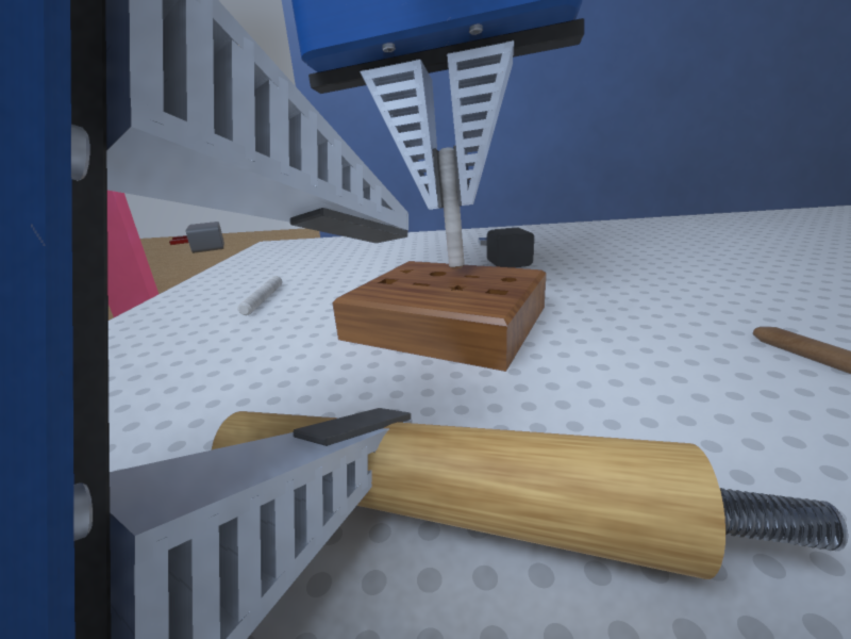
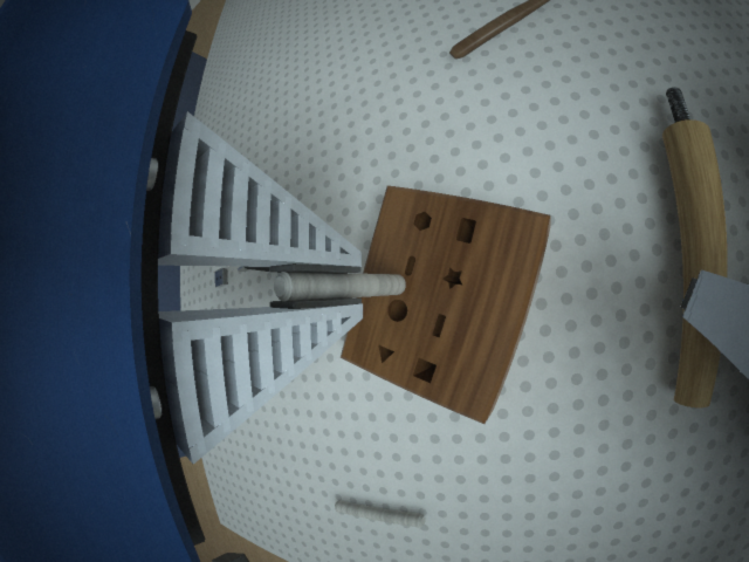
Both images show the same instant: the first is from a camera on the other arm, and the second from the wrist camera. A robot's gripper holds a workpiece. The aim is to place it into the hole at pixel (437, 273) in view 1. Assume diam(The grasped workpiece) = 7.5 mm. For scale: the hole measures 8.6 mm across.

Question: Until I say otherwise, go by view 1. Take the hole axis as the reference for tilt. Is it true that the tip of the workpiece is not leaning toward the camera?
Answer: No
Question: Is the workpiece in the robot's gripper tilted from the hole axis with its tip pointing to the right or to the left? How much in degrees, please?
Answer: Right, 3 degrees
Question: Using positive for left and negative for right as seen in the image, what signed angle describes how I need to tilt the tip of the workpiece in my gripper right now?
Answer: 3°
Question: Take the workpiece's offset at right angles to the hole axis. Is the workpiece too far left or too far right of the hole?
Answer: right
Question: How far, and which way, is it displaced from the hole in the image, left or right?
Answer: 9 mm right
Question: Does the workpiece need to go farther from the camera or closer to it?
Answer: Farther from the camera, by 4 mm.
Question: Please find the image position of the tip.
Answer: (456, 267)
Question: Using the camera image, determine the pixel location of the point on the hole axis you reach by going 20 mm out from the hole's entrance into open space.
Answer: (435, 233)
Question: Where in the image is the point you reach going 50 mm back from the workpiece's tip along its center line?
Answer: (447, 157)
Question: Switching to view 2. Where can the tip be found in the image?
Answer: (399, 284)
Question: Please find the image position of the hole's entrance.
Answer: (397, 310)
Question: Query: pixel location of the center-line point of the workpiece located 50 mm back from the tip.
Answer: (290, 286)
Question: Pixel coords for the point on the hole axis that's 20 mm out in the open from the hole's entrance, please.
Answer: (370, 311)
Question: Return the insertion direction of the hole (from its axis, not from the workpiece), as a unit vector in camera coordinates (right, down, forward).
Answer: [0.52, 0.07, 0.85]
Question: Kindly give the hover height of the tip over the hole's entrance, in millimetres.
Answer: 4 mm
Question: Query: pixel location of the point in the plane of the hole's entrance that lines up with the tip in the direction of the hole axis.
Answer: (403, 285)
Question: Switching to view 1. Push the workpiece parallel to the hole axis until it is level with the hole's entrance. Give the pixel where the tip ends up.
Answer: (457, 275)
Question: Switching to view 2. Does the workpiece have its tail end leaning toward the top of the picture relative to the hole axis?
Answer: No
